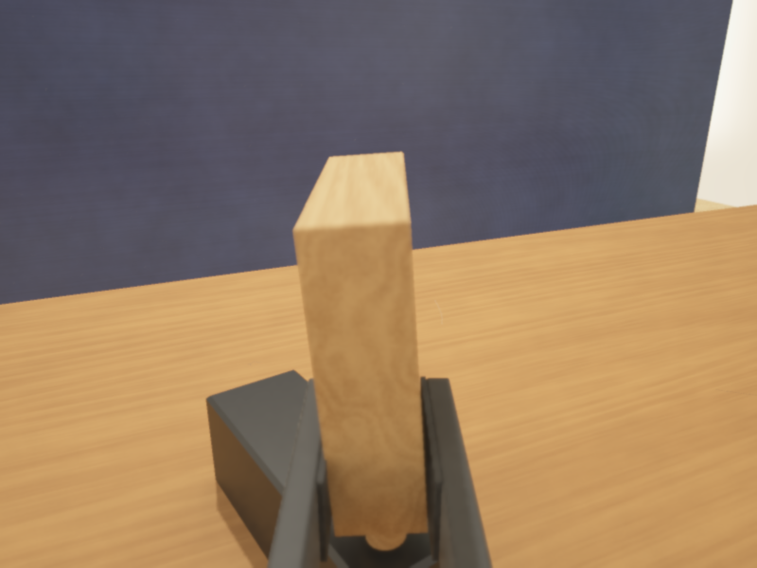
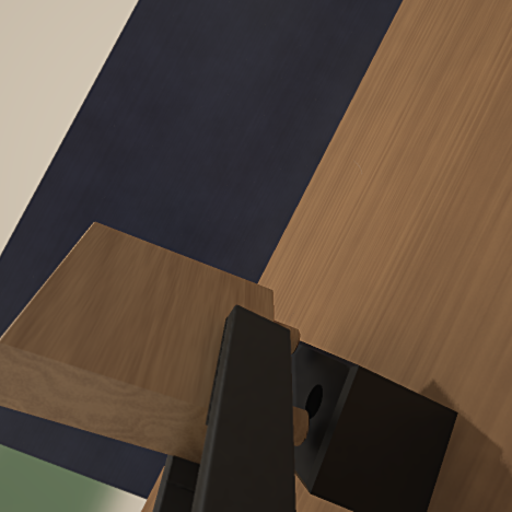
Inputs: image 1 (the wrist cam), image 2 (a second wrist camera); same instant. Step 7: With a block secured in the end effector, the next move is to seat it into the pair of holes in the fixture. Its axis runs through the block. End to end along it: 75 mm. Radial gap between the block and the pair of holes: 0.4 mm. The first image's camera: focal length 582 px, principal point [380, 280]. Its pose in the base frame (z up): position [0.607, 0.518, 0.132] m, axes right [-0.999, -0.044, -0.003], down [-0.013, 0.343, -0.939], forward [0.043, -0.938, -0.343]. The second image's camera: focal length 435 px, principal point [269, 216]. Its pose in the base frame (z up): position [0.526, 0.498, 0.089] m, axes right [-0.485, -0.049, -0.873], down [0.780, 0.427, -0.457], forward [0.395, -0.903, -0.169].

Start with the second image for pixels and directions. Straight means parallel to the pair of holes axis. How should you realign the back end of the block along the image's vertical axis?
Tilt it up
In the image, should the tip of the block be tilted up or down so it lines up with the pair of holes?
down
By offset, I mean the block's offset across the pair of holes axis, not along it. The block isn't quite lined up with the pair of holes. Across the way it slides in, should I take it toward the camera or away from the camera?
away
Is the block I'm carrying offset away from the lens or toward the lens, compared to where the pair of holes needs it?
It's offset toward the lens.
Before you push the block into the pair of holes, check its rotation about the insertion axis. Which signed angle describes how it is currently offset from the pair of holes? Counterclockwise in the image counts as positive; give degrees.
-36°
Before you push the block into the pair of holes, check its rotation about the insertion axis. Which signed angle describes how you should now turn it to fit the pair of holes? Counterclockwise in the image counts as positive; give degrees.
+36°
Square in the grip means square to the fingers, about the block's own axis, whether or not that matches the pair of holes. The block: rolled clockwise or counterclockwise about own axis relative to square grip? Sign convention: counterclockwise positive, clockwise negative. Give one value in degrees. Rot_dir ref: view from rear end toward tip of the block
-1
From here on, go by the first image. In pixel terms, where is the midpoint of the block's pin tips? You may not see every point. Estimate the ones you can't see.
[386, 481]
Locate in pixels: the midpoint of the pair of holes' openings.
[358, 478]
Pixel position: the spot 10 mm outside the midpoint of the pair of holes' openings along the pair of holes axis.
[358, 446]
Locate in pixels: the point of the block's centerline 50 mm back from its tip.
[370, 297]
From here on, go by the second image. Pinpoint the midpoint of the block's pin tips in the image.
[298, 380]
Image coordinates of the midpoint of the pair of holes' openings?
[295, 387]
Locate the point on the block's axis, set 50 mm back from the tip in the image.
[138, 325]
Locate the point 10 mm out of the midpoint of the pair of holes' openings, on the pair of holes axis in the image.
[267, 374]
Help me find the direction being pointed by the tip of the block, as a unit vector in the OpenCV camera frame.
[0.91, 0.38, 0.19]
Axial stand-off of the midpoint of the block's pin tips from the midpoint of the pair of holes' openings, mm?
3 mm
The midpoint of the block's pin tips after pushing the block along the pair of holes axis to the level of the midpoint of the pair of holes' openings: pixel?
[307, 384]
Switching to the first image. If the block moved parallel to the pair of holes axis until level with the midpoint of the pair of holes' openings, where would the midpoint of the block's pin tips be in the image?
[386, 492]
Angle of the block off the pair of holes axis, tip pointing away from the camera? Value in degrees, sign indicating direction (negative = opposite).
3
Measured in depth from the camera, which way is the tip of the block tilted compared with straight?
Away from the camera
